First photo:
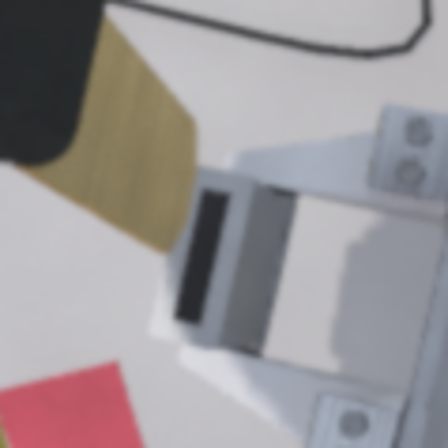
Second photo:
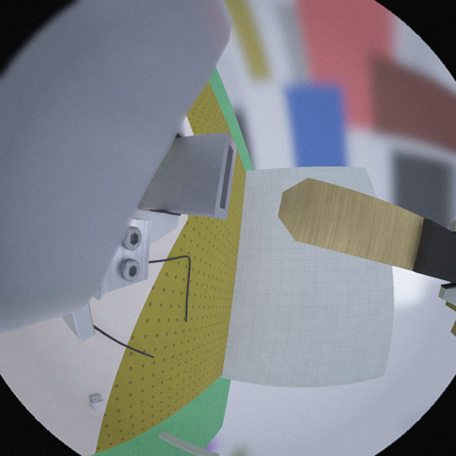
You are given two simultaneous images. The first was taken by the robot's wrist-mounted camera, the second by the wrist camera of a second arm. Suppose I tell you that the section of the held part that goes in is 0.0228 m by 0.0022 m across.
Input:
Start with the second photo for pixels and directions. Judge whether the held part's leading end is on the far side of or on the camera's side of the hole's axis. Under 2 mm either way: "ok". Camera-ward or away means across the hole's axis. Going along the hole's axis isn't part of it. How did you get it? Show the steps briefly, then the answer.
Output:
The second photo: tip at [280, 204], hole at [227, 176]
The first photo: tip at [189, 197], hole at [201, 256]
Let g be the gap along the axis, d the offset away from the second photo's camera, and s the offset downward in the second photo
s ≈ 8.8 mm
In the second photo it looks 19.3 mm out along the axis: 0.94 g + 0.35 d - 0.02 s = 19.3
In the first photo it looks 4.6 mm out along the axis: 0.26 g + 0.94 d + 0.24 s = 4.6
Solving: g = 22.0 mm, d = -3.4 mm
Final answer: camera's side
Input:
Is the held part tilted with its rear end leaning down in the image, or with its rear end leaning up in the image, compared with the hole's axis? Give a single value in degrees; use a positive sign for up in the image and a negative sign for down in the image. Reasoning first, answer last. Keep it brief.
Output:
Tip at [280, 204]
50 mm back along its center line: [395, 236]
If it were straight, that would be at [397, 223]
The difference has a component of 12.3 px down in the image
At about 2.55 px/mm, that's 12.3 / 2.55 = 4.8 mm
Its rear end leans asin(4.8 / 50) = 6° that way, so its tip points up in the image
Final answer: -6
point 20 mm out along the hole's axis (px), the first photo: [172, 249]
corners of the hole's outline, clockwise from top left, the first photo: [202, 186], [231, 193], [200, 327], [171, 319]
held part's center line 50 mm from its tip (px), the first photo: [90, 110]
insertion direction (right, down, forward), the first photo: [0.26, 0.13, 0.96]
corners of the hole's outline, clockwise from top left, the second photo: [229, 144], [233, 150], [224, 209], [219, 207]
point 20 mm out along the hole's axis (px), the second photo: [277, 179]
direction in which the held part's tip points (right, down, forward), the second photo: [-0.92, -0.23, 0.31]
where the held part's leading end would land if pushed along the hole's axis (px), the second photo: [222, 198]
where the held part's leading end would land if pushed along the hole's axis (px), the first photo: [219, 210]
